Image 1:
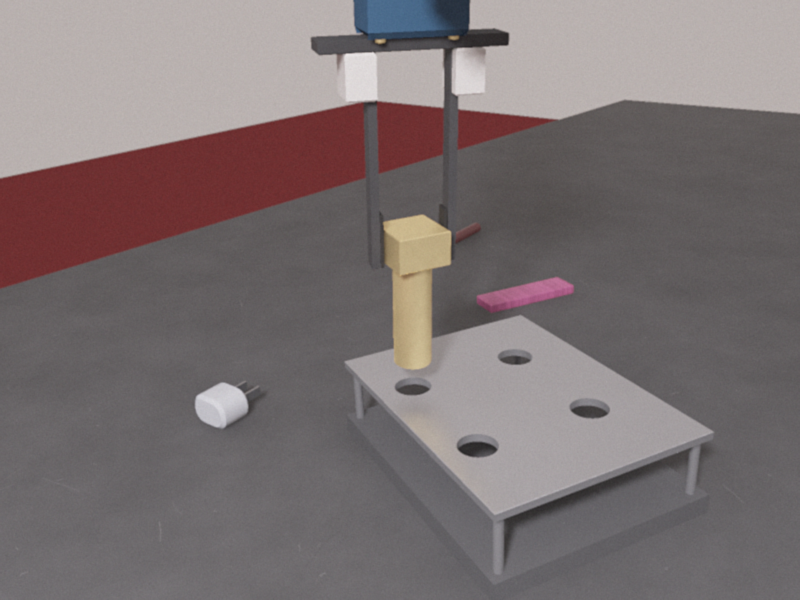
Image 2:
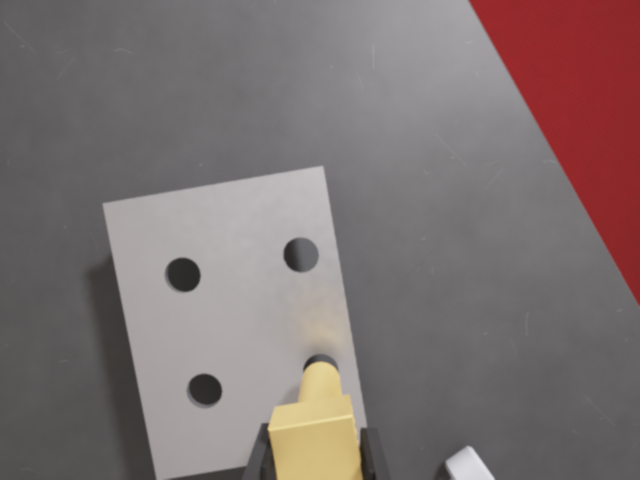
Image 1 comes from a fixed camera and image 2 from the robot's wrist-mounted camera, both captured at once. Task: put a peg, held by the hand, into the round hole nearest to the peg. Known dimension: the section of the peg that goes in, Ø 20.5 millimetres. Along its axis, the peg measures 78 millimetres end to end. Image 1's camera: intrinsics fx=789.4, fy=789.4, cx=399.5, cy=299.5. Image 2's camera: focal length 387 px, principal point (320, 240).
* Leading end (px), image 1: (412, 359)
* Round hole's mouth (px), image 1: (412, 386)
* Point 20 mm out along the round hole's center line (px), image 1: (411, 354)
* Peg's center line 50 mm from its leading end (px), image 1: (412, 276)
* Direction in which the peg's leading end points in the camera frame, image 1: [0.01, 0.90, 0.43]
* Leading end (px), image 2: (320, 381)
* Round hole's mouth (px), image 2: (320, 371)
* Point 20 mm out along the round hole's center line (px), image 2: (320, 386)
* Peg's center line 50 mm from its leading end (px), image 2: (319, 425)
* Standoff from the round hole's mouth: 18 mm
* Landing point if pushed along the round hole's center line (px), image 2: (320, 368)
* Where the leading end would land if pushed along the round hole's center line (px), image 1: (413, 387)
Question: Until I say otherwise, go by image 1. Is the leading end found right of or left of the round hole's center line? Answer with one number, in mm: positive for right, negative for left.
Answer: 0
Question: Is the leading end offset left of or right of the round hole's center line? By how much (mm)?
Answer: 0 mm
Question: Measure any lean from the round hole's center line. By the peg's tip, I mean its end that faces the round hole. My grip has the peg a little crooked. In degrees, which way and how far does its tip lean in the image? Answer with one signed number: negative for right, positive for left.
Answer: 2°
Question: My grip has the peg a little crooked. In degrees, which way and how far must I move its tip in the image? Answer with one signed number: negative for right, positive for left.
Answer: -2°
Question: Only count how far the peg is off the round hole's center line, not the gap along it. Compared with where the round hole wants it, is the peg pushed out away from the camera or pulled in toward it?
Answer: Pulled in
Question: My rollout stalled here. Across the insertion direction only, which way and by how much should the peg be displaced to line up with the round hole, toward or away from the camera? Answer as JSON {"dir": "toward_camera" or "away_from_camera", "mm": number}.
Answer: {"dir": "away_from_camera", "mm": 2}
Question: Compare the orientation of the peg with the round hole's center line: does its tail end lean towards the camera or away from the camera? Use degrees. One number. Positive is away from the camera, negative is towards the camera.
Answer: -2
